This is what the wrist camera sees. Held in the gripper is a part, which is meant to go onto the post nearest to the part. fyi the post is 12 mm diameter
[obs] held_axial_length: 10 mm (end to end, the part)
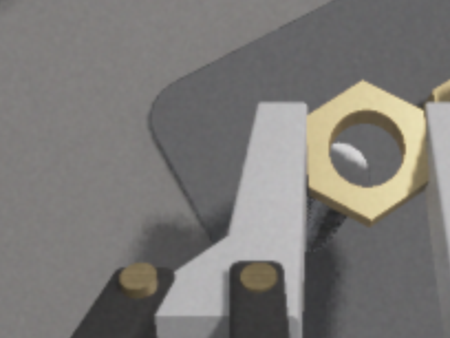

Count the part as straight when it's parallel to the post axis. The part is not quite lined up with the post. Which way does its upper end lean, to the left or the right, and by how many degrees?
To the left, 10°
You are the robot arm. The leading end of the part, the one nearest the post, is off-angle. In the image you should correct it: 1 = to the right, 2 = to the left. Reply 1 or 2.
2
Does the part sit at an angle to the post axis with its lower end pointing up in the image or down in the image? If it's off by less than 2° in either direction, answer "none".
Up
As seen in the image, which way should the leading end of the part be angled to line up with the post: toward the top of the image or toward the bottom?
bottom
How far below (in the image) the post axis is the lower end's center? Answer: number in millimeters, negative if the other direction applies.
3.9
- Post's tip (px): [340, 171]
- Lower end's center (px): [365, 160]
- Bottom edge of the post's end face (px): [340, 201]
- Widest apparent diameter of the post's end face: 62 px
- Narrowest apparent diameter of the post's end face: 58 px
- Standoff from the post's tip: 18.4 mm
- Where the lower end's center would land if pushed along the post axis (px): [344, 192]
